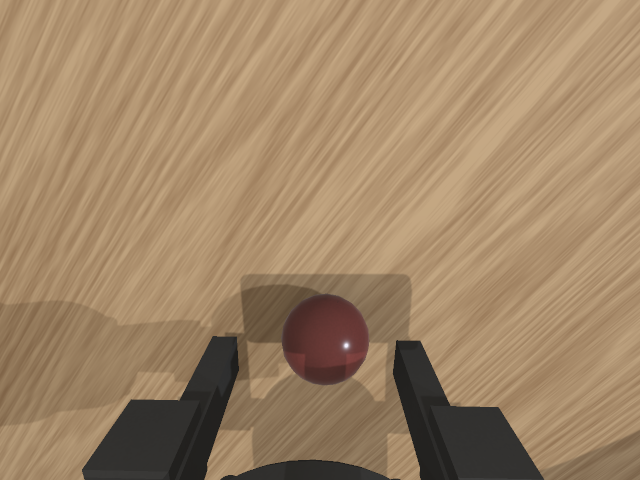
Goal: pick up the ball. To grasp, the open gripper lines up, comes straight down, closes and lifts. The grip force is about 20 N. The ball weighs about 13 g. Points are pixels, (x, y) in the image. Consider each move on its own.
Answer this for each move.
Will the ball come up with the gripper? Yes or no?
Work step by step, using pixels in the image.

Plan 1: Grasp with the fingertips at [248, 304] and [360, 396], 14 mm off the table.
Way in: clear.
The fingers overlap it by 20 mm from their tips.
Width at the pads: 33 mm
Once gripped, the pads press on it about 20° from head-on.
Weight: about 13 g
Center of mass: [325, 338], 11 mm horizontally from the middle of where it's gripped
The pads can hold that.
Answer: Yes

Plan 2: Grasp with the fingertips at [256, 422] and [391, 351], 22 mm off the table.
Way in: clear.
The fingers overlap it by 10 mm from their tips.
They meet a corner or a slope.
That's too steep for friction to hold.
Answer: No

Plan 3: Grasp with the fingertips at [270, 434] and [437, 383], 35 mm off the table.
Way in: clear.
Between the pads: nothing. They close 6 mm short of it.
Answer: No

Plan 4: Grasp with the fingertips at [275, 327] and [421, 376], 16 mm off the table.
Way in: clear.
The fingers overlap it by 18 mm from their tips.
Width at the pads: 33 mm
Once gripped, the pads press on it head-on.
Weight: about 13 g
Center of mass: [325, 338], 4 mm horizontally from the middle of where it's gripped
The pads can hold that.
Answer: Yes

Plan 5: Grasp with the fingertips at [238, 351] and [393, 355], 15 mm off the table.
Way in: clear.
The fingers overlap it by 20 mm from their tips.
Width at the pads: 34 mm
Once gripped, the pads press on it about 10° from head-on.
Weight: about 13 g
Center of mass: [325, 338], 10 mm horizontally from the middle of where it's gripped
The pads can hold that.
Answer: Yes
